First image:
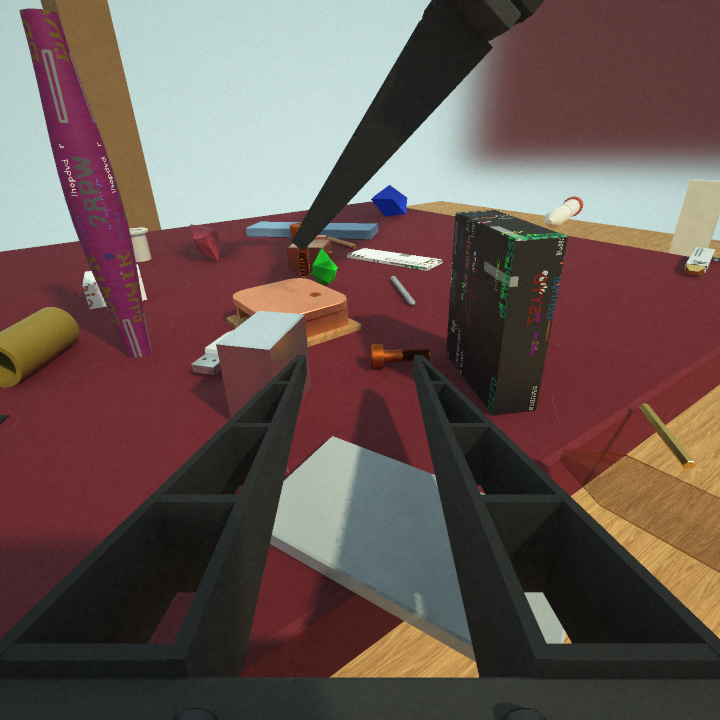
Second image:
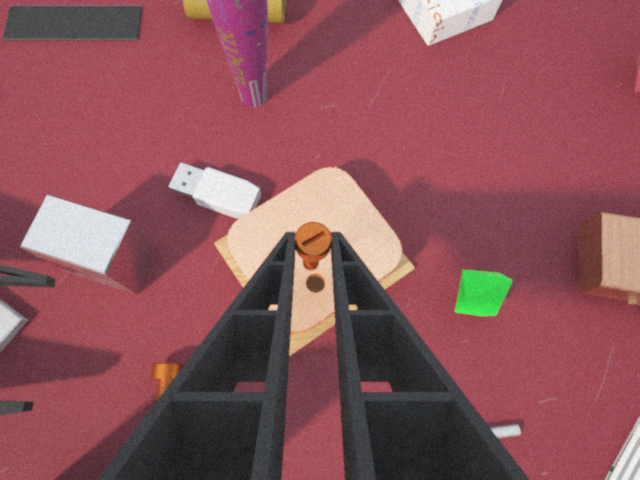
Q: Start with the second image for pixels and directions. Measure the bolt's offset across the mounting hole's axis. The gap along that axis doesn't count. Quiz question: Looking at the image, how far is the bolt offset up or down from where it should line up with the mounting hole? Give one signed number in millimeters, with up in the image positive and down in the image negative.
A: +4.5 mm
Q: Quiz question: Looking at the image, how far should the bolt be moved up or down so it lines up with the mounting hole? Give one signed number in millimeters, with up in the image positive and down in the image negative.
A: -4.5 mm
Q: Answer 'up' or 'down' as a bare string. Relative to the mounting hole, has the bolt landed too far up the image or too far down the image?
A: up
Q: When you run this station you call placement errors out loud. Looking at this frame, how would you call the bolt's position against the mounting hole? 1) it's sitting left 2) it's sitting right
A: 1
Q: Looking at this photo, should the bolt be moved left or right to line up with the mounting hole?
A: It should be moved right.
